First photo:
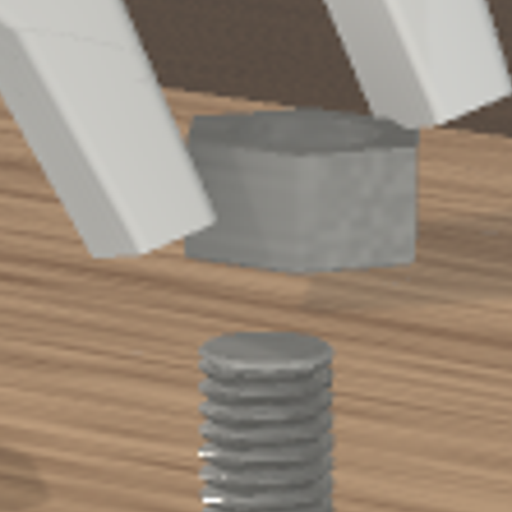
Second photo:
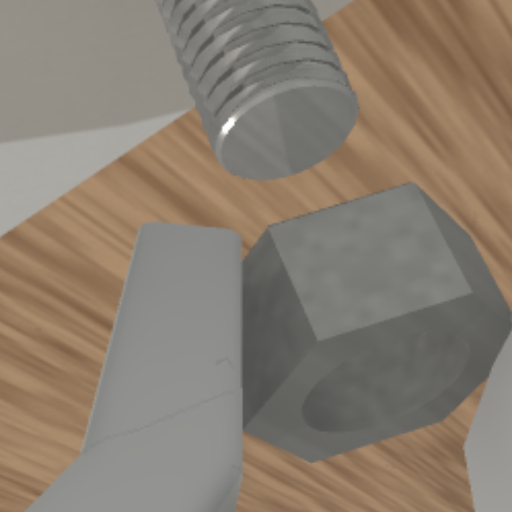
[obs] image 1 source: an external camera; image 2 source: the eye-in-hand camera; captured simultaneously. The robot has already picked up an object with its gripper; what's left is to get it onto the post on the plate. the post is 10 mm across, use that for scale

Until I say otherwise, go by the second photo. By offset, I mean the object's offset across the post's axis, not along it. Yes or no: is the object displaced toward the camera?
No

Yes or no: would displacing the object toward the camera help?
Yes

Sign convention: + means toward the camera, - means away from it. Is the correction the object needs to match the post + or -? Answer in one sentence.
The correction is +.

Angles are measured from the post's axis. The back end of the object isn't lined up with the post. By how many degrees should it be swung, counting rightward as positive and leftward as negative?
-2°

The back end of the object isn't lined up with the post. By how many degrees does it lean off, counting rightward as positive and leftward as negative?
+2°

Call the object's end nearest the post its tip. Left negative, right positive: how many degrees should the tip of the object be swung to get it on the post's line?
2°
